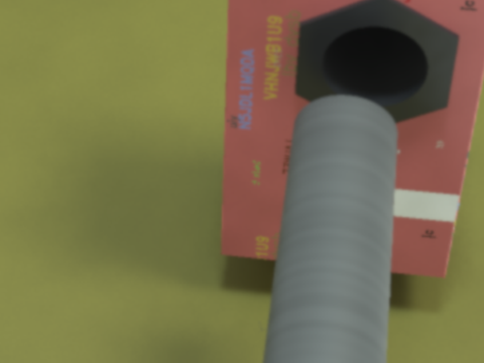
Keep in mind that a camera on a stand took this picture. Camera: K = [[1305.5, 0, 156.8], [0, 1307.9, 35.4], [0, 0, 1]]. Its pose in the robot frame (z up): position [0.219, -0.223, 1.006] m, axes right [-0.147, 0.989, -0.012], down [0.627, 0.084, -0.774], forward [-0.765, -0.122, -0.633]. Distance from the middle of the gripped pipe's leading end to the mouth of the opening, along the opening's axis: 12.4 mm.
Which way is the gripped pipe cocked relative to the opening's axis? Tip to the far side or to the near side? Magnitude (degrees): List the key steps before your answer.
If it were straight, the gripped pipe would be seen about 43° from end-on
It's seen about 47° from end-on
Its back end leans 47 - 43 = 4° to the far side, so its tip points to the near side
Answer: 4° to the near side
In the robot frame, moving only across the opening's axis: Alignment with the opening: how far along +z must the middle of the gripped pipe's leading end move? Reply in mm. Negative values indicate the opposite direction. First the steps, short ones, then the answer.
Move right ≈ 5.1 mm, along [0.00, 1.00, 0.05]
Move to the far side ≈ -5.9 mm, along [0.00, 0.05, -1.00]
z: 5.1 × 0.05 + -5.9 × -1.0 = 6.2 mm
Answer: 6.2
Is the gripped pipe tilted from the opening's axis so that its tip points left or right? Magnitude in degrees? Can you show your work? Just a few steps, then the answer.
Tip at (345, 131)
50 mm back along its center line: (324, 354)
If it were straight, that would be at (333, 343)
The difference has a component of 8.3 px left
At about 6.21 px/mm, that's 8.3 / 6.21 = 1.3 mm
Its back end leans asin(1.3 / 50) = 1° that way, so its tip points right
Answer: 1° right
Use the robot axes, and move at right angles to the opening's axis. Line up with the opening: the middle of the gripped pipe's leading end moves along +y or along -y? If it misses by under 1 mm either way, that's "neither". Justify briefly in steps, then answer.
Move right ≈ 5.1 mm, along [0.00, 1.00, 0.05]
Move to the far side ≈ -5.9 mm, along [0.00, 0.05, -1.00]
y: 5.1 × 1.0 + -5.9 × 0.05 = 4.8 mm
Answer: +y
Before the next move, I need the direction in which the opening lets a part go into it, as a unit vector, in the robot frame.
[-1.00, 0.00, 0.00]
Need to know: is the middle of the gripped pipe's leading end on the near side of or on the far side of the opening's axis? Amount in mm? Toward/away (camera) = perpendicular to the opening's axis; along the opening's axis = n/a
5.9 mm to the far side
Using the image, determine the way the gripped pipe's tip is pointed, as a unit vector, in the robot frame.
[-1.00, 0.02, 0.07]
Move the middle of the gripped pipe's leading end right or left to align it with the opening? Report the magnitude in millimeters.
5.1 mm right
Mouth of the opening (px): (374, 67)
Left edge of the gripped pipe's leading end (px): (293, 128)
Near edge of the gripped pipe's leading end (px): (346, 95)
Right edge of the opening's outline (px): (428, 70)
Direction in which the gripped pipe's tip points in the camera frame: [0.17, -0.68, 0.72]
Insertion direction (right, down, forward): [0.15, -0.63, 0.76]
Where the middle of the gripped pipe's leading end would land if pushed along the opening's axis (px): (347, 89)
